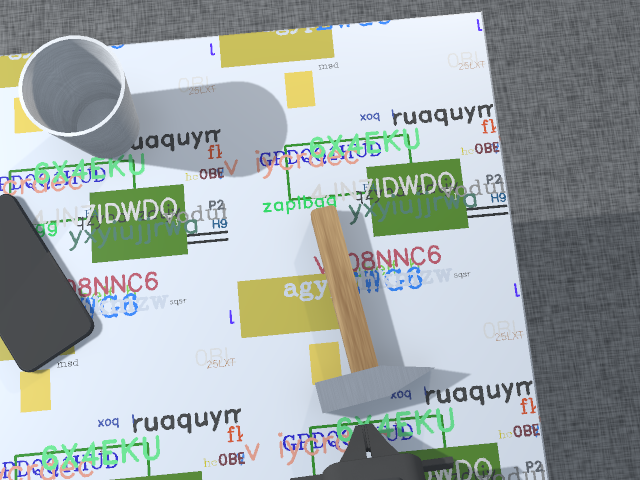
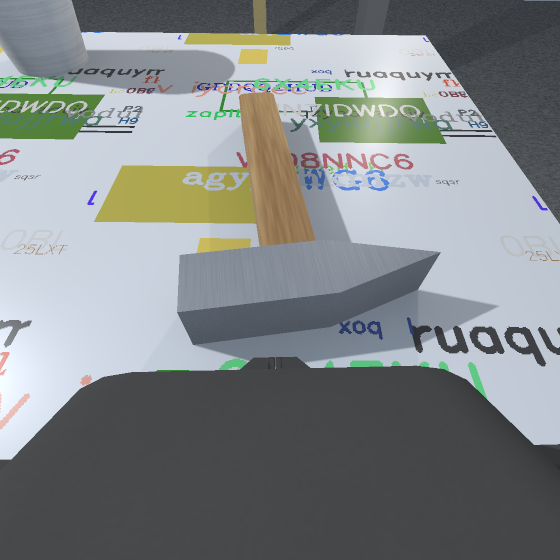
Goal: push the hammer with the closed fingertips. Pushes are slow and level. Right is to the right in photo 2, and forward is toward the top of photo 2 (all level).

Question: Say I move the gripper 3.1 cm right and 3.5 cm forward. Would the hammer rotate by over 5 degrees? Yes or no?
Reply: Yes
